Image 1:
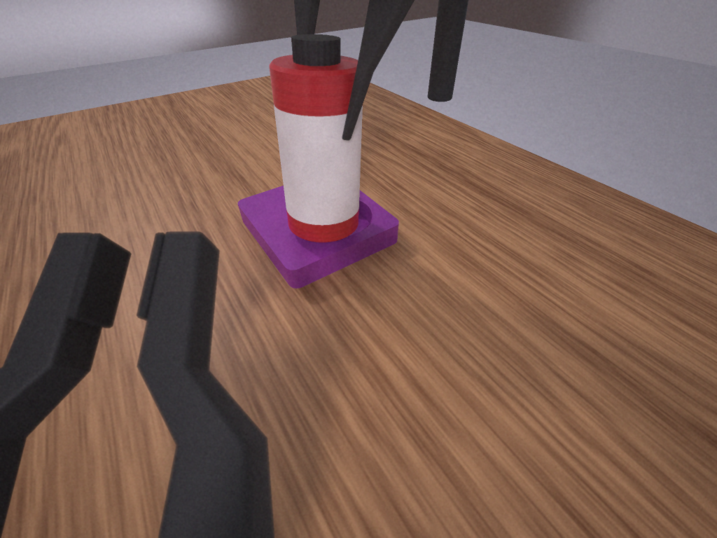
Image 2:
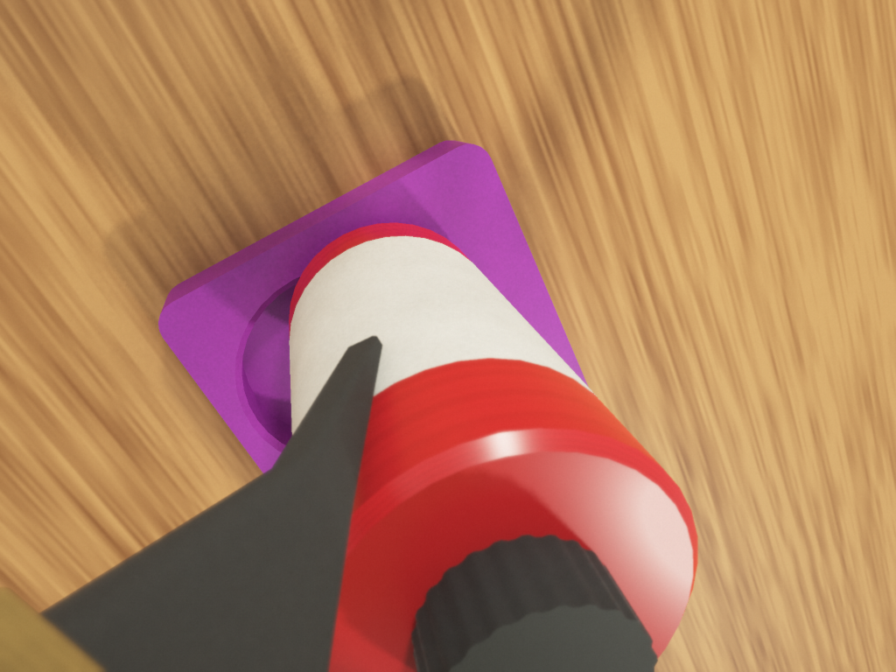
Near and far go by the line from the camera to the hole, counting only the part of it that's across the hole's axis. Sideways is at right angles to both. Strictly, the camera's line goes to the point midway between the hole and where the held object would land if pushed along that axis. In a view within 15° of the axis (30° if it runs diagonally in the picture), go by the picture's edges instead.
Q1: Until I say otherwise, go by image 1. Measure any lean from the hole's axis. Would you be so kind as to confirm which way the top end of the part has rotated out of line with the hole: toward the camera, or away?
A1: Away
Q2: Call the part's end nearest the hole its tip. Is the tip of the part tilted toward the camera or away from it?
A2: toward
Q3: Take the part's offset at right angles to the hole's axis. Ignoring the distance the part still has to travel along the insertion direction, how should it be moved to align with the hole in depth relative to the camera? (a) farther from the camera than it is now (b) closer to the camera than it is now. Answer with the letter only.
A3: a
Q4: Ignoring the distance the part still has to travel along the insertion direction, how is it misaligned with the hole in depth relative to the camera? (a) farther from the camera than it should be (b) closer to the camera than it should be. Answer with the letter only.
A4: b
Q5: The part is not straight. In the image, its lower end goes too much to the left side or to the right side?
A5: left
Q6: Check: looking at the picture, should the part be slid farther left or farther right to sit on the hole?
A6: Farther right
